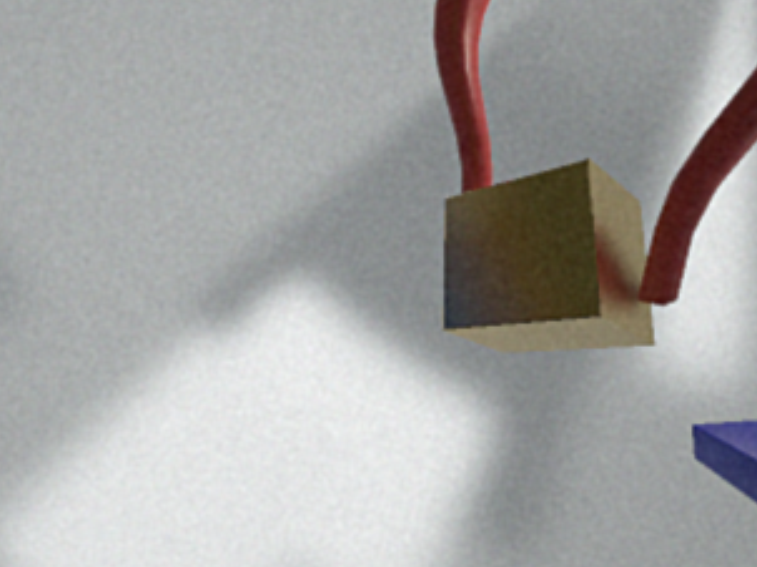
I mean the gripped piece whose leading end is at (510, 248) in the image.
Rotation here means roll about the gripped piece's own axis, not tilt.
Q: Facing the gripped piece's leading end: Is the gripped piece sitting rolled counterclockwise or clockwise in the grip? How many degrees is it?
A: Counterclockwise, 18°
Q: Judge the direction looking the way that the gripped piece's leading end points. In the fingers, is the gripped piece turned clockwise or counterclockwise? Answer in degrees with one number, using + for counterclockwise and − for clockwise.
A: -18
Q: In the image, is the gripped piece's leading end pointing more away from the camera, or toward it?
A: Toward
